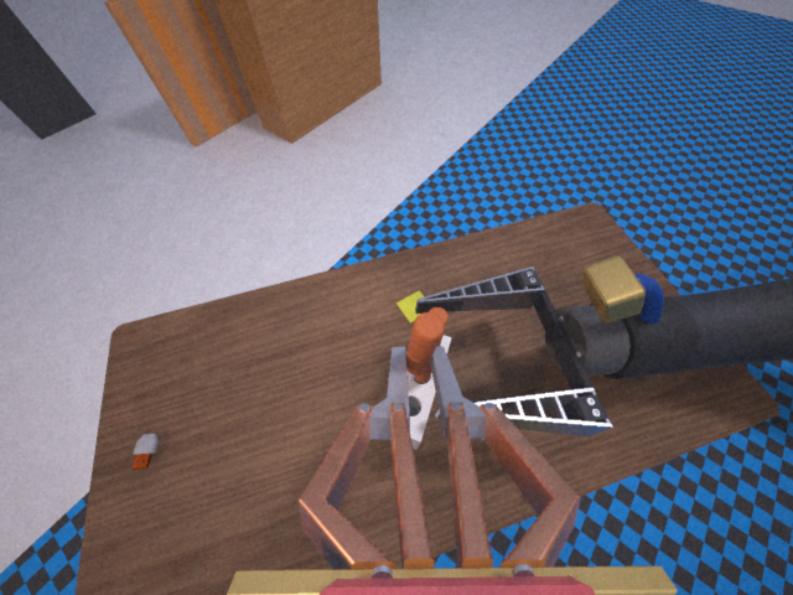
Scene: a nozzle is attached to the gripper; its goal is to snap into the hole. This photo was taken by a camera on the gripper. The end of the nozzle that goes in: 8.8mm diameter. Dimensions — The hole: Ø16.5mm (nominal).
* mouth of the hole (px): (411, 405)
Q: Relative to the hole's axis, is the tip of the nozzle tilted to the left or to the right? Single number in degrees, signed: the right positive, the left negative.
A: -4
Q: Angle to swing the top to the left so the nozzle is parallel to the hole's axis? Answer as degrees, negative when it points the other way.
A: 4
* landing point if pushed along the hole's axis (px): (409, 390)
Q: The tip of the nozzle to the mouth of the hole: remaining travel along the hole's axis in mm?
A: Unclear from nearly end-on: about 3 to 31 mm. A look from the side would settle it.
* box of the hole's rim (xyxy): [401, 395, 421, 416]
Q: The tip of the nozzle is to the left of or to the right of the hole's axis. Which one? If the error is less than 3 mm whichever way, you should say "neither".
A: neither
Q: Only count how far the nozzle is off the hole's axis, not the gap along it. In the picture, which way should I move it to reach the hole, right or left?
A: right
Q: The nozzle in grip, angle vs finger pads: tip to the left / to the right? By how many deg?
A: left, 4 degrees
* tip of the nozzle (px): (410, 382)
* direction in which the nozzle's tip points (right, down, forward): [-0.05, 0.50, 0.86]
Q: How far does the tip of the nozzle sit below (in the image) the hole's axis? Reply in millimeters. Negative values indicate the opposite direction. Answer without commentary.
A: -12.7
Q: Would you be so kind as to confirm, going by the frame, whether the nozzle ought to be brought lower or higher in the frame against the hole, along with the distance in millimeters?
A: Lower, 12.7 mm
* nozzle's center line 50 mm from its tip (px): (417, 360)
